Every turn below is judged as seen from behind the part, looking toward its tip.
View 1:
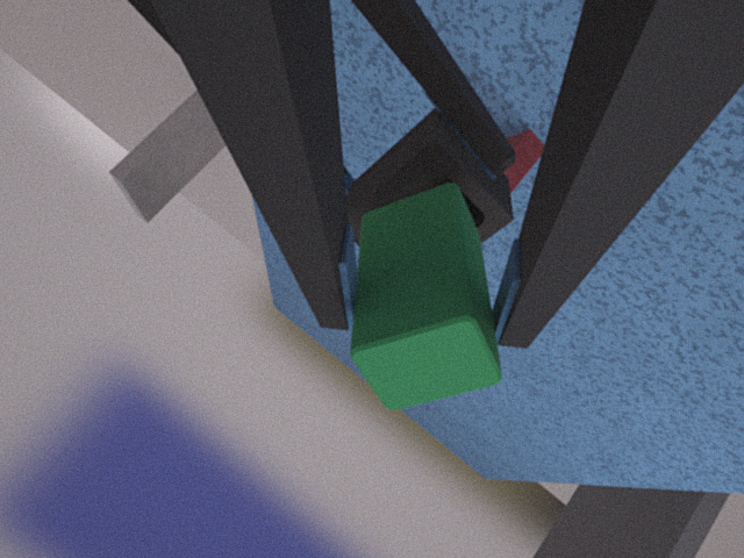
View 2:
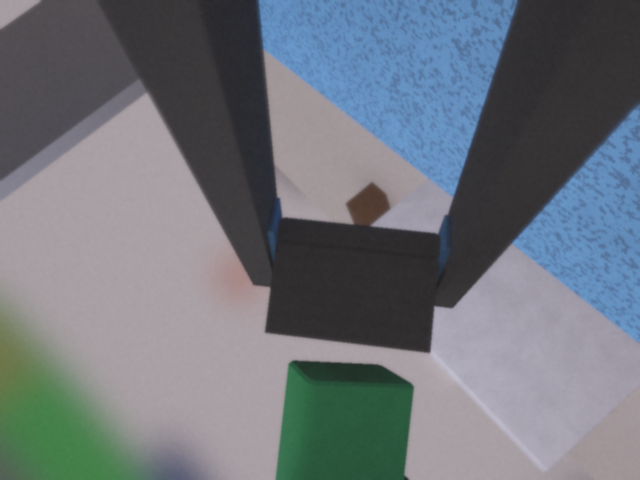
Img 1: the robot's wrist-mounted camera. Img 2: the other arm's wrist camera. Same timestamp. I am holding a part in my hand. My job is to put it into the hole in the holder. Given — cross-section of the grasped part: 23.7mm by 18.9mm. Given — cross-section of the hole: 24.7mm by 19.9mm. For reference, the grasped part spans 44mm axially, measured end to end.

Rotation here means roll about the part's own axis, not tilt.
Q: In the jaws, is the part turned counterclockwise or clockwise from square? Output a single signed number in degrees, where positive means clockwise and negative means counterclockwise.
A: -25

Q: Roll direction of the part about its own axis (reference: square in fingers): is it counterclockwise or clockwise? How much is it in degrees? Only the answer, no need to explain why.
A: Counterclockwise, 25 deg
